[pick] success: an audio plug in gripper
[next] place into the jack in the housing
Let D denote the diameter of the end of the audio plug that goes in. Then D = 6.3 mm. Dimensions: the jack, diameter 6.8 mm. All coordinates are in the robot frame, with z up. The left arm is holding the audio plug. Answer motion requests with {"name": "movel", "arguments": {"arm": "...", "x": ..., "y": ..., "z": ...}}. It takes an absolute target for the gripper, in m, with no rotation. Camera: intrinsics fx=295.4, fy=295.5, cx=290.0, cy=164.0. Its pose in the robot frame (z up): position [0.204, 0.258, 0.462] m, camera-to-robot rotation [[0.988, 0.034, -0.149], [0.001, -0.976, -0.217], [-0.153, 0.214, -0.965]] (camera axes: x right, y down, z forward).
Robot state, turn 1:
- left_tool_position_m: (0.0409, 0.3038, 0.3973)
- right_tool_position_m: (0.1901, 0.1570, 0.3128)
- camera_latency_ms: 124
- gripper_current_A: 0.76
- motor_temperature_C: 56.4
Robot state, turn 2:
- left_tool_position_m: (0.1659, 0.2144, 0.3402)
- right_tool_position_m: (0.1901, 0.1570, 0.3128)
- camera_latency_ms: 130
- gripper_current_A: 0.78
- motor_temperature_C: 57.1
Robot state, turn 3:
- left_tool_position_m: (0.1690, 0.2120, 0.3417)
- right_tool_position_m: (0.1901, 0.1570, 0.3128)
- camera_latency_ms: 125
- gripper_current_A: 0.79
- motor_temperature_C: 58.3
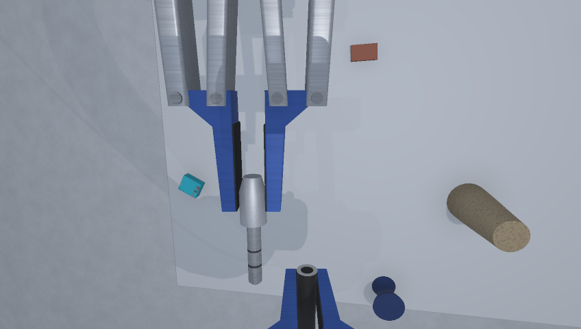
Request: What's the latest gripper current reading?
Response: 0.79 A
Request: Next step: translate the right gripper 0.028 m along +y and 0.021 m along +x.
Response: {"name": "movel", "arguments": {"arm": "right", "x": 0.2111, "y": 0.1850, "z": 0.3128}}
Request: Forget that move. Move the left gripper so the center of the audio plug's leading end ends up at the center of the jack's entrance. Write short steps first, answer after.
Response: Now at (0.1690, 0.2120, 0.3417)
Move by (0.0222, -0.0055, -0.0222)
x: 0.1690 + 0.0222 = 0.1912
y: 0.2120 - 0.0055 = 0.2065
z: 0.3417 - 0.0222 = 0.3195
Answer: {"name": "movel", "arguments": {"arm": "left", "x": 0.1912, "y": 0.2065, "z": 0.3195}}
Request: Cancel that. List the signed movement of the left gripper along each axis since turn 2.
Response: (0.0031, -0.0024, 0.0015)
